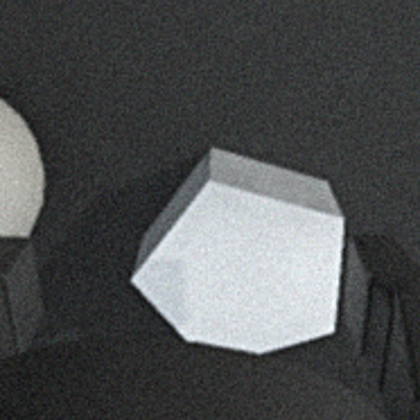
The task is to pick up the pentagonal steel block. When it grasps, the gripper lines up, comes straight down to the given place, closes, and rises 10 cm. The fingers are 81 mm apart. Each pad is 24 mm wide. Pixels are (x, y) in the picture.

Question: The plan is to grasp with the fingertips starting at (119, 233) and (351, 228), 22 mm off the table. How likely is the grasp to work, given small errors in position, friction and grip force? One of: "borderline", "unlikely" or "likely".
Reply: borderline
